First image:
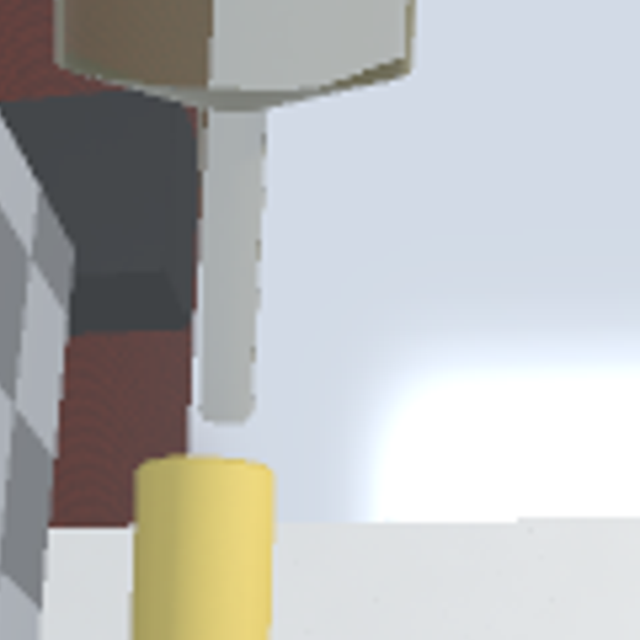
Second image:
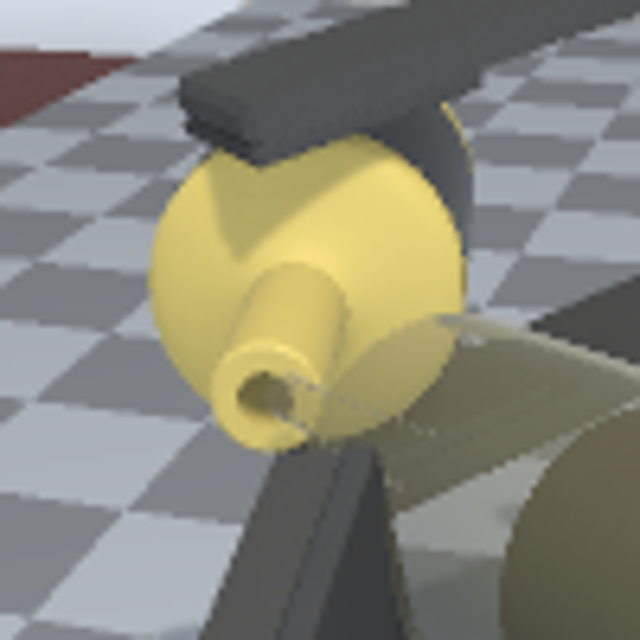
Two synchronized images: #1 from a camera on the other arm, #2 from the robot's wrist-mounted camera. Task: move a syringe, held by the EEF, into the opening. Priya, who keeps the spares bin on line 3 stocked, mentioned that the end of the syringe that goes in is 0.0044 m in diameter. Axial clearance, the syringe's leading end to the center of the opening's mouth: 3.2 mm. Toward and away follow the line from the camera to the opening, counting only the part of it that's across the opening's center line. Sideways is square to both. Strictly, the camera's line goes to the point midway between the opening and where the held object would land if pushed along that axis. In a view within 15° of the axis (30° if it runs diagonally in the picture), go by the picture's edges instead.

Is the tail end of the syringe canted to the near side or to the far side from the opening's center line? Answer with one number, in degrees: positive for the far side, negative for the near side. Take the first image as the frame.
-34
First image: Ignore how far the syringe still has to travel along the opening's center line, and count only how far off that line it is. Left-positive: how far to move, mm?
1 mm
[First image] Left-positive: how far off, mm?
-1 mm
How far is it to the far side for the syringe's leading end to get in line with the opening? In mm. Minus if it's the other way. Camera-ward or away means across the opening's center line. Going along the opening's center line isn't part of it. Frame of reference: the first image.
2
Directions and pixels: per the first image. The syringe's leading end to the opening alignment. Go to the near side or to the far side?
far side
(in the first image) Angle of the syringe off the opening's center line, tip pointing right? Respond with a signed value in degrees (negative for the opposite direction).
1
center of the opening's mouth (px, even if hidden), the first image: [206, 466]
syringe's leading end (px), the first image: [226, 414]
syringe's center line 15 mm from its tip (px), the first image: [231, 198]
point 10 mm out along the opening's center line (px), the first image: [212, 326]
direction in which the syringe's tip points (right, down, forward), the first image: [-0.02, 0.89, 0.46]
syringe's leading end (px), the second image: [286, 395]
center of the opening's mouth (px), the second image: [265, 399]
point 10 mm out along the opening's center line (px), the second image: [248, 448]
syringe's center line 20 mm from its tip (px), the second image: [414, 460]
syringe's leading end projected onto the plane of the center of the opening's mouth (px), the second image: [291, 381]
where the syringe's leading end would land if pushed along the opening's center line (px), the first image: [224, 461]
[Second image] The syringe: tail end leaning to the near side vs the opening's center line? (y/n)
yes
